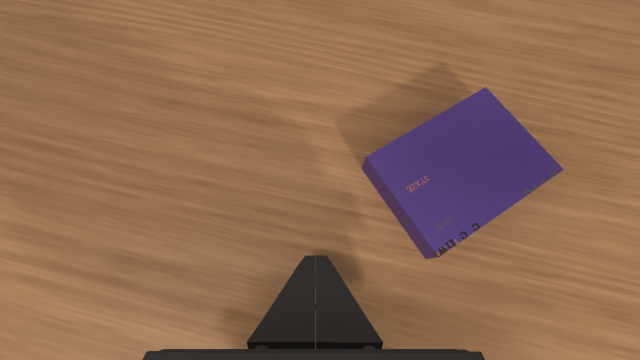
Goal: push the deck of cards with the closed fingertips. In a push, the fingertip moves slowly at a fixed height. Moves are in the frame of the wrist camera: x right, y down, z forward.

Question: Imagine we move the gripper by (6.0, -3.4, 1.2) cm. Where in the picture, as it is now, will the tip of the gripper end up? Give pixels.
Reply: (425, 190)

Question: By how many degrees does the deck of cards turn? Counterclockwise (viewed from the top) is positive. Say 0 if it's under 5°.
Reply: 0

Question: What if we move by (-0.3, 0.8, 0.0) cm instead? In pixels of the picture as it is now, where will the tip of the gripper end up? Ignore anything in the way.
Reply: (310, 273)
